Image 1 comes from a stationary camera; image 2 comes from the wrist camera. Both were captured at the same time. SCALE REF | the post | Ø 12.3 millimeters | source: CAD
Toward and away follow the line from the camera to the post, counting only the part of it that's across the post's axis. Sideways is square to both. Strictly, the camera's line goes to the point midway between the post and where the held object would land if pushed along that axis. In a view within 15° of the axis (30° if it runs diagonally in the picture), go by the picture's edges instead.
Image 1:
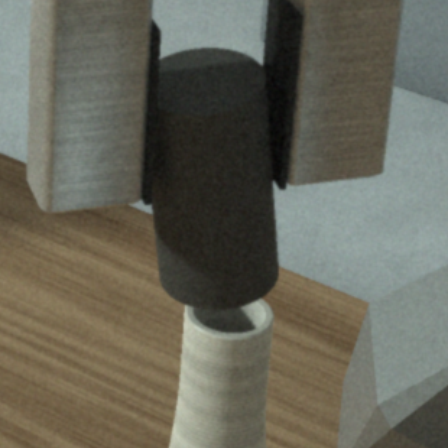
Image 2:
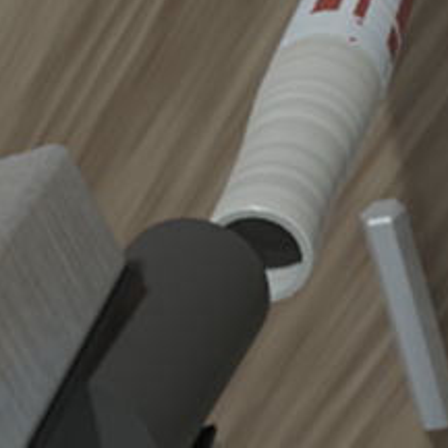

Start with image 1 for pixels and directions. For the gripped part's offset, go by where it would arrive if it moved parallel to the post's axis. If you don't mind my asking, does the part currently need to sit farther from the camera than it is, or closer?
farther
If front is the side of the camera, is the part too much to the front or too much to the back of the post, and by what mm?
Too much to the front, 4.2 mm.
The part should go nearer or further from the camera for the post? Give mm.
Further, 4.2 mm.
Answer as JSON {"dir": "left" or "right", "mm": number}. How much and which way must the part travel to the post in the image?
{"dir": "right", "mm": 1.8}
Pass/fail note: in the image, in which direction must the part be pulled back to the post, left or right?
Right
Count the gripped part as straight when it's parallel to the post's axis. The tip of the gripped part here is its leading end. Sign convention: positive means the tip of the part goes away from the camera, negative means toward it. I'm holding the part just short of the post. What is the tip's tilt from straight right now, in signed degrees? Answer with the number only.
4
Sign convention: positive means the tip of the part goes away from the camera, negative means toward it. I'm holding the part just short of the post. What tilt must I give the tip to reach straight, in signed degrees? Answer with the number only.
-4
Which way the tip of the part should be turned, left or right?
It should be turned to the left.
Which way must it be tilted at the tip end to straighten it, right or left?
left
